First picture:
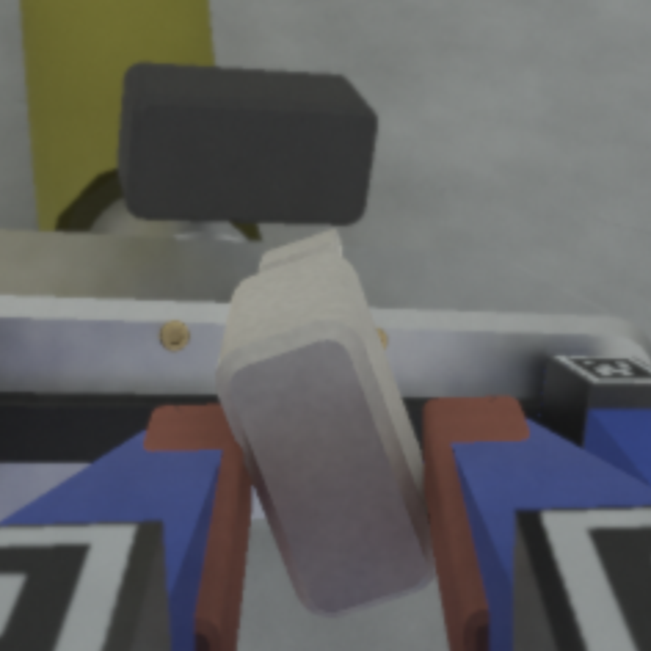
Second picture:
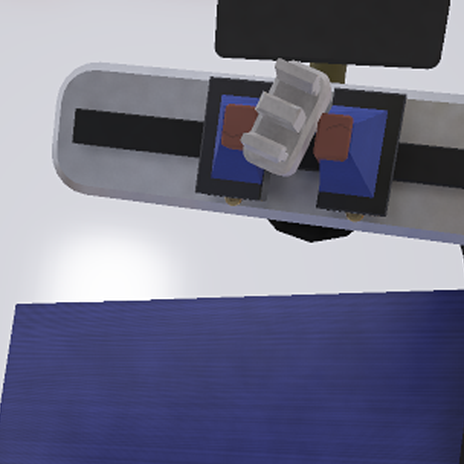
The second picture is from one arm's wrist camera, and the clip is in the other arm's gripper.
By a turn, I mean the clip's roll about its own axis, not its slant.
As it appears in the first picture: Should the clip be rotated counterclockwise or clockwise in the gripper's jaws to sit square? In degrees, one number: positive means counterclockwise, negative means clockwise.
-18
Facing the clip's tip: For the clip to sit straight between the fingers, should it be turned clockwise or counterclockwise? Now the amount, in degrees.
counterclockwise, 18 degrees
